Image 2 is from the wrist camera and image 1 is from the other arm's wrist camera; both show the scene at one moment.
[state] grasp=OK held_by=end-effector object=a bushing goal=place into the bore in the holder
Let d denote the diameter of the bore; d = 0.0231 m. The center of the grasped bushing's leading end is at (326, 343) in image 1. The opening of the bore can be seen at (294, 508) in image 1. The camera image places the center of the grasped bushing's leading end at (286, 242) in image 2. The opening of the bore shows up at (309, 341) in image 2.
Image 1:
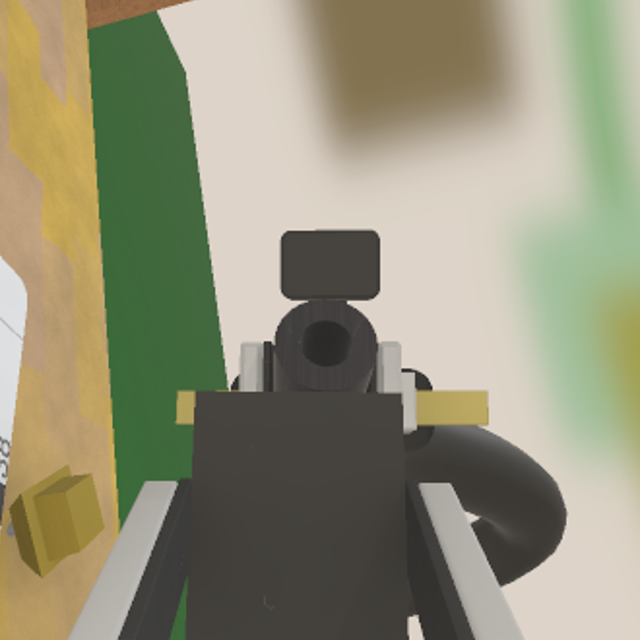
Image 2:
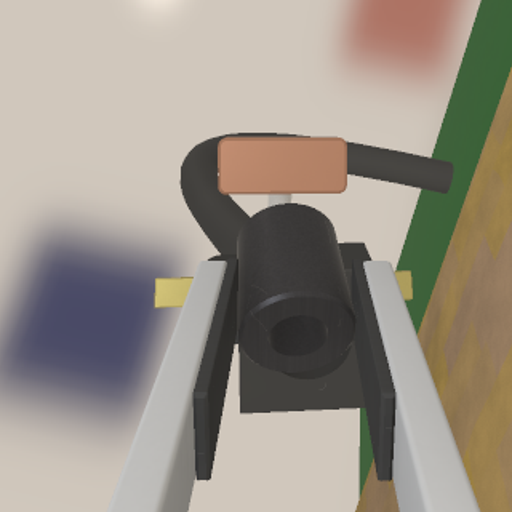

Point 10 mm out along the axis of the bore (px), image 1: (294, 505)
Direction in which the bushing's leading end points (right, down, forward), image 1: [0.04, -0.51, -0.86]
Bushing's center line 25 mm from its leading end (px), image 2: (298, 332)
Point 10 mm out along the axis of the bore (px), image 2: (312, 365)
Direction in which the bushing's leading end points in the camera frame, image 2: [-0.10, -0.50, 0.86]
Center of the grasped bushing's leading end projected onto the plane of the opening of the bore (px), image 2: (284, 220)
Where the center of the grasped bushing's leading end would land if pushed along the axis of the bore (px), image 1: (328, 331)
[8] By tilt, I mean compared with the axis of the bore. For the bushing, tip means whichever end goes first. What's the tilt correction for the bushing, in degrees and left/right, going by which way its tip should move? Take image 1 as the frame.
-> 2° left
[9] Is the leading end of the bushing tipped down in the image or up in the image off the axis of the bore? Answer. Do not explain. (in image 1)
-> Up
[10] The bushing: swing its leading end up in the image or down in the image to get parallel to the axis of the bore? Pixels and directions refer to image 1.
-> Down
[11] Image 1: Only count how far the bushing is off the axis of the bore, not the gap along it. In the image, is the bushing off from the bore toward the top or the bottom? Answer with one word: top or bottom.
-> top
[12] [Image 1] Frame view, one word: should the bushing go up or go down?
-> down
